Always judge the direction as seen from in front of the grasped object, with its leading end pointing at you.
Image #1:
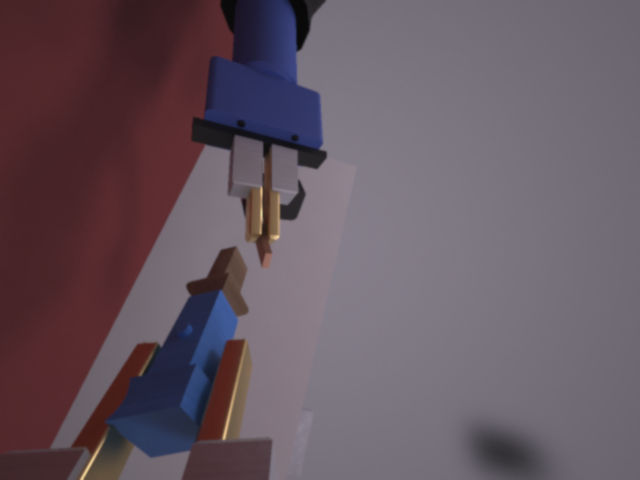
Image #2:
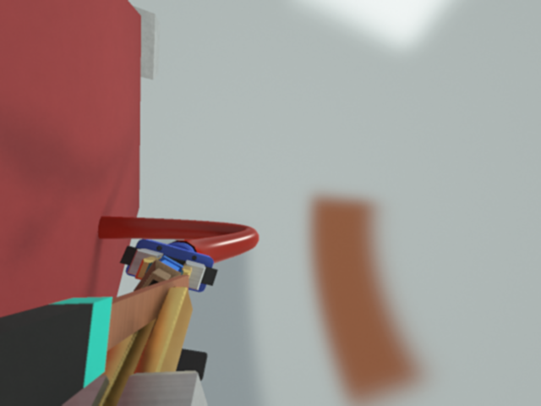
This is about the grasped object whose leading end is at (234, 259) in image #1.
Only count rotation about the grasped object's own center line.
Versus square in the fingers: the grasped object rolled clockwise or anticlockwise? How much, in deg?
Clockwise, 14 degrees
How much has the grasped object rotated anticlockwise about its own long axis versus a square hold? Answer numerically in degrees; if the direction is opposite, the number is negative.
-14
